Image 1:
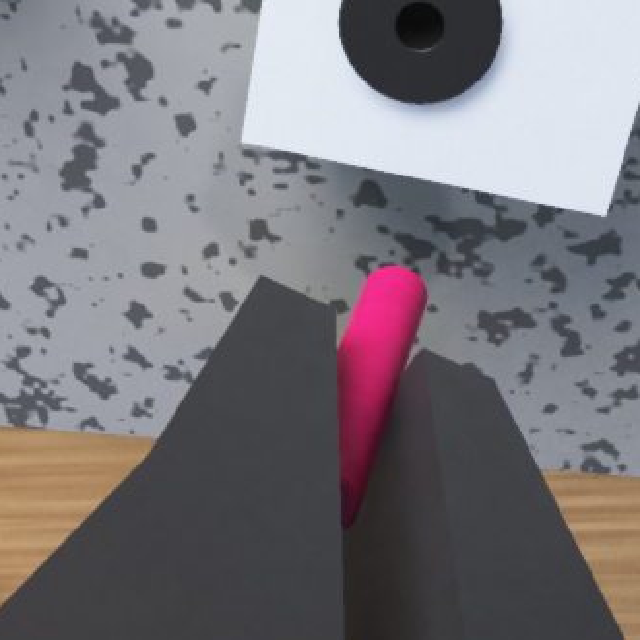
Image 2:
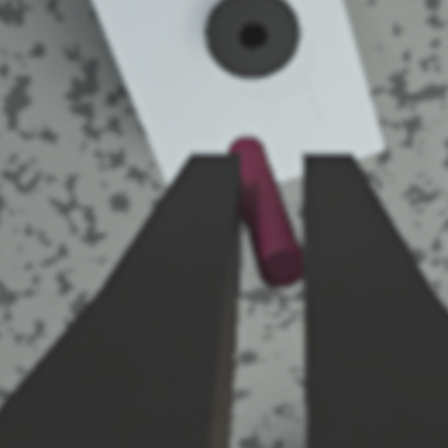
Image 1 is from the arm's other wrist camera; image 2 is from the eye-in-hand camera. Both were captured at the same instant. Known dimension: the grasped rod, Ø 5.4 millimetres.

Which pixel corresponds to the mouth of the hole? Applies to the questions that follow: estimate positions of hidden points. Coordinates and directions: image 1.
[419, 26]
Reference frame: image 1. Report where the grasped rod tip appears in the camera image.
[395, 293]
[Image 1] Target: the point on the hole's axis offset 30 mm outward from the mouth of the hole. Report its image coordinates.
[403, 116]
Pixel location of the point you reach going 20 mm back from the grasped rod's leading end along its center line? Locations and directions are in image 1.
[351, 414]
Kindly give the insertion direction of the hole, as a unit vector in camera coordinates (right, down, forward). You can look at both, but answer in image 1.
[0.09, -0.51, 0.86]
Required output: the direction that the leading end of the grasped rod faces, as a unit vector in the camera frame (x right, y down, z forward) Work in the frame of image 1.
[0.18, -0.49, 0.85]
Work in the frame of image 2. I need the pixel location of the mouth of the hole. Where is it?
[252, 36]
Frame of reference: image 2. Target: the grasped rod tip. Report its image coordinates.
[246, 151]
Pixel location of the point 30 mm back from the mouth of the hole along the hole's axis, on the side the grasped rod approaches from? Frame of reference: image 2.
[260, 93]
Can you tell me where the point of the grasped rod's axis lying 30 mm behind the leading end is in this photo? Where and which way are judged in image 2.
[280, 262]
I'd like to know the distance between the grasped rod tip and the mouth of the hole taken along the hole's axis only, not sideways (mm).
59.5 mm
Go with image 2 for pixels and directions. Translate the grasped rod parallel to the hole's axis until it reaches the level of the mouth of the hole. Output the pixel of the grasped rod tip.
[235, 19]
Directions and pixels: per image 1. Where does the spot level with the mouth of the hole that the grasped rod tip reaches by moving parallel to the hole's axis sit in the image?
[430, 67]
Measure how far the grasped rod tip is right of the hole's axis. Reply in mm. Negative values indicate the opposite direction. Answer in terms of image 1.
2.0
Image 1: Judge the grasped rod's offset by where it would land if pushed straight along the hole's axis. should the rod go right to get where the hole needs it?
no
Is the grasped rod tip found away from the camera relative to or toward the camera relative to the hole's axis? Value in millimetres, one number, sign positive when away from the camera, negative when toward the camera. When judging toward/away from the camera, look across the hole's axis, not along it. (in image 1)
4.6
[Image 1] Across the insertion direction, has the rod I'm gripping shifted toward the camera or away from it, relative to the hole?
It has shifted away from the camera.
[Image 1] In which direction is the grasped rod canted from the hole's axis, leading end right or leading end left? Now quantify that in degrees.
Right, 5°
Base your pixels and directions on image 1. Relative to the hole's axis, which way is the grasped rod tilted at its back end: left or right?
Left
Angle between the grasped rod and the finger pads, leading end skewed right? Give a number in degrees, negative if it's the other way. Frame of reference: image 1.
9
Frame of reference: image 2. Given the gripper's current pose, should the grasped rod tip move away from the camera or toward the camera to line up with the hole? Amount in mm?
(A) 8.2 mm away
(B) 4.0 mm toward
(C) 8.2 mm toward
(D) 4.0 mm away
D
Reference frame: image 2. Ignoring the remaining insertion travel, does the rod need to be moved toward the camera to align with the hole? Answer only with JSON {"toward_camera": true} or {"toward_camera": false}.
{"toward_camera": false}
